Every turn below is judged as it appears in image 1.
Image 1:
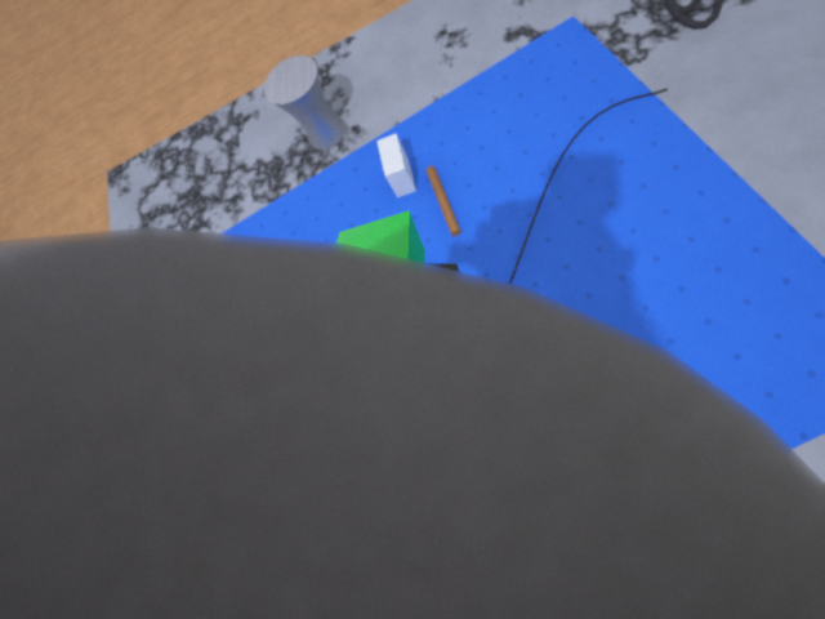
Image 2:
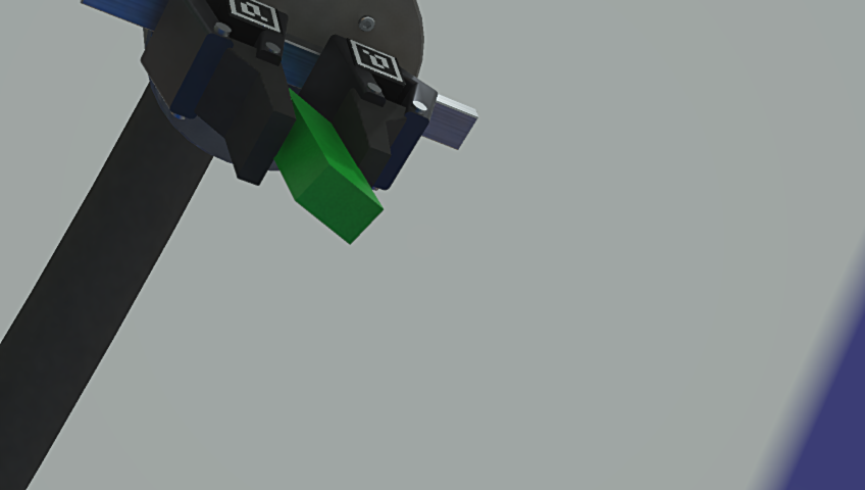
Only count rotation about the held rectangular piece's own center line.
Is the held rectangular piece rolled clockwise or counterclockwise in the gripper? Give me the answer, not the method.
counterclockwise
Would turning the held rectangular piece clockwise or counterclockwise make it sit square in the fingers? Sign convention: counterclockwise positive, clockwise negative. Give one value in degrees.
-18
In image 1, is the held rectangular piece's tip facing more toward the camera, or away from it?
away
